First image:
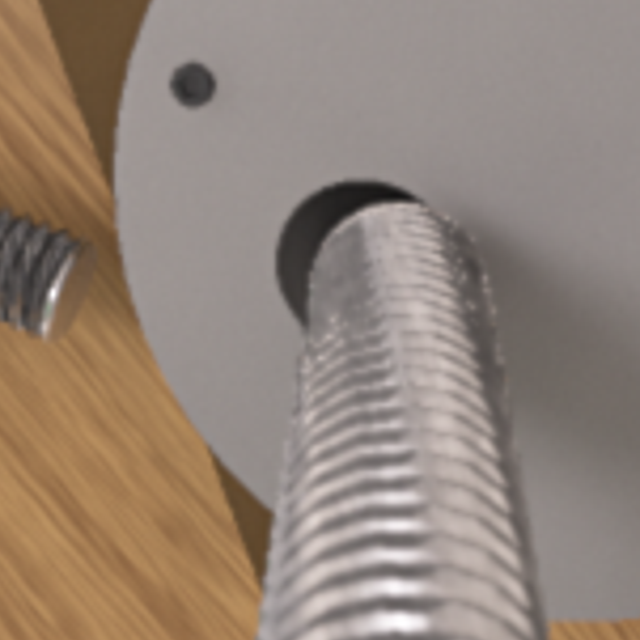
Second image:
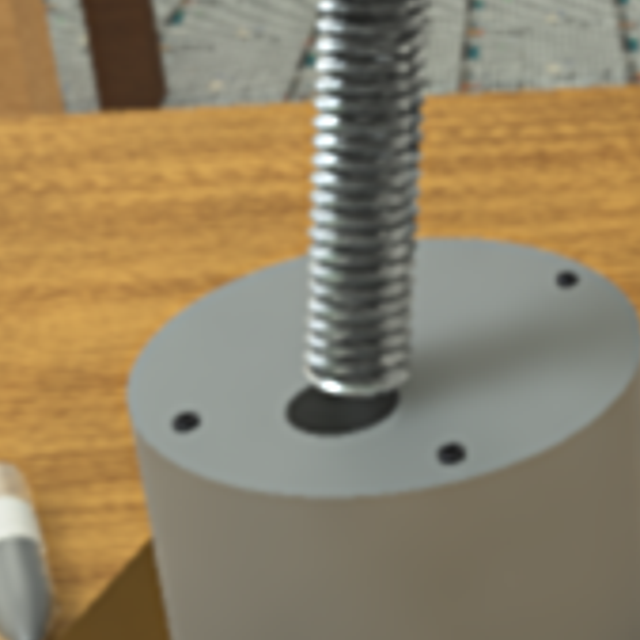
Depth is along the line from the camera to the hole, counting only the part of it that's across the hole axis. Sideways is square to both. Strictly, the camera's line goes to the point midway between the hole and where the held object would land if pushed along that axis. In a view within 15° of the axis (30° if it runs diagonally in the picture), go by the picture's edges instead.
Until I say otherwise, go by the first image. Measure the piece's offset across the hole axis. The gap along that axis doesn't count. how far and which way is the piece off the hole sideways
4.1 mm right
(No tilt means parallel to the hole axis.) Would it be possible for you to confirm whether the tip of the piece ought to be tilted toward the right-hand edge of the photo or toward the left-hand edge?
It ought to be tilted toward the right-hand edge.
